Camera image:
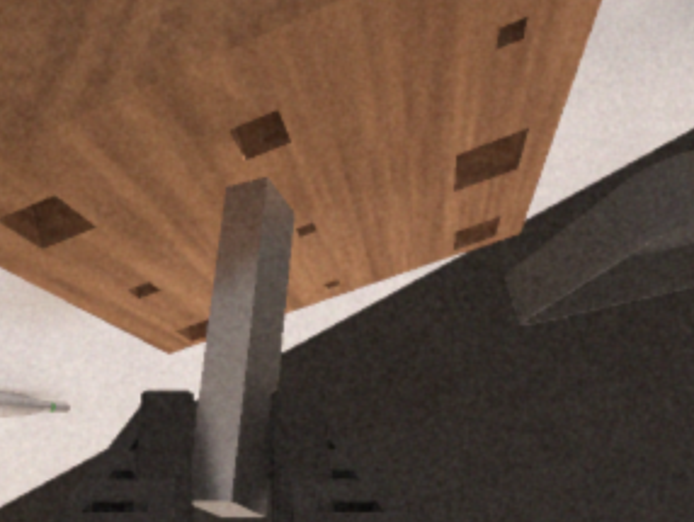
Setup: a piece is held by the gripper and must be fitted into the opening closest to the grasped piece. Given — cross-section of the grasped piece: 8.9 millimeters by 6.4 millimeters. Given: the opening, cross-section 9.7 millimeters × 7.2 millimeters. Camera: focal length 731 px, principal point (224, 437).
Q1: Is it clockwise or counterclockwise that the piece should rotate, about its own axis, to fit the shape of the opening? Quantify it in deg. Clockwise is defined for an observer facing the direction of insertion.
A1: Clockwise, 13°
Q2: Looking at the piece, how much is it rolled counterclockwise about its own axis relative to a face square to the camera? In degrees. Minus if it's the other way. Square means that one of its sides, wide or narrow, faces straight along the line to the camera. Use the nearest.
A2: 31
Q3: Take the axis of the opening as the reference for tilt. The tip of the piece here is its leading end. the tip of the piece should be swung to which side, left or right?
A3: left
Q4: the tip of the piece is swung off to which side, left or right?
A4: right
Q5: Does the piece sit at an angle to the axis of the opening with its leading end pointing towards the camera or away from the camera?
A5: Away
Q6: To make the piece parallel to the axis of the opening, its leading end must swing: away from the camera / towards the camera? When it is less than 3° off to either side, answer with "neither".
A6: Towards
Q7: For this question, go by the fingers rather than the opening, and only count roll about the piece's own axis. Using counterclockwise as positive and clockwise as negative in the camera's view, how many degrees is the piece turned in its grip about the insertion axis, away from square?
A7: +29°
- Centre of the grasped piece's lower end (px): (261, 200)
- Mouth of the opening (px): (261, 136)
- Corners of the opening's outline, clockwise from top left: (228, 130), (278, 109), (291, 142), (245, 160)
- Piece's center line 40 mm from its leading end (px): (229, 477)
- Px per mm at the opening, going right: 7.2
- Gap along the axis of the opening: 9 mm
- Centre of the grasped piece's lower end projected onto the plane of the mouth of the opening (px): (244, 141)
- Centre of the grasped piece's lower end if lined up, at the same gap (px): (278, 195)
